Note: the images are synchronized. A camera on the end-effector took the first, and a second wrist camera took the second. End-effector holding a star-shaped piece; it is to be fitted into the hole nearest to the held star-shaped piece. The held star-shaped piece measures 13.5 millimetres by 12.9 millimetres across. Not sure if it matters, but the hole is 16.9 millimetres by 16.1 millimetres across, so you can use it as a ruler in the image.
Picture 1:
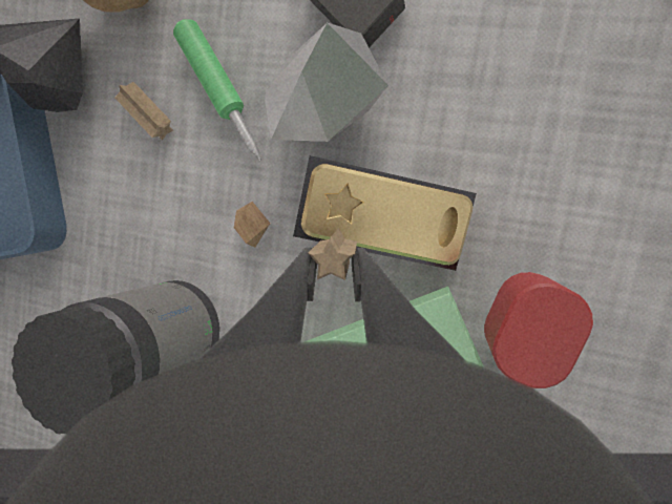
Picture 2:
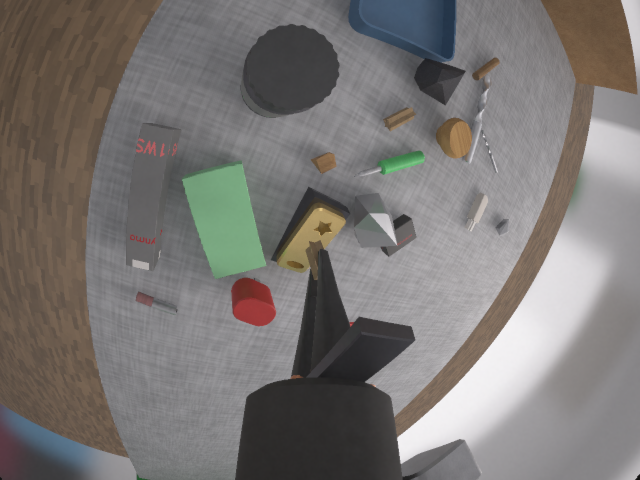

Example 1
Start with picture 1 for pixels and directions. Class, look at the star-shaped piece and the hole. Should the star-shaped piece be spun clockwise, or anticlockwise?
clockwise

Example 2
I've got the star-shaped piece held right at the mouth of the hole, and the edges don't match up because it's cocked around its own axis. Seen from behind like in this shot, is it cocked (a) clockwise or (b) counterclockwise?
b

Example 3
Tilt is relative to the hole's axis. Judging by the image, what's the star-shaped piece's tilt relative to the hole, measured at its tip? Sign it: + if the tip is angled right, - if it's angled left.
6.7°

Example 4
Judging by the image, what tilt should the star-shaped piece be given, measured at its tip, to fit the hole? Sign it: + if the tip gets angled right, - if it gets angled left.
-6.7°

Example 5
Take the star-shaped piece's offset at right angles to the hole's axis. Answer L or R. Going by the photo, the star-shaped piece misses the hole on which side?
L

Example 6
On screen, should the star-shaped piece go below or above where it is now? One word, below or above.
above
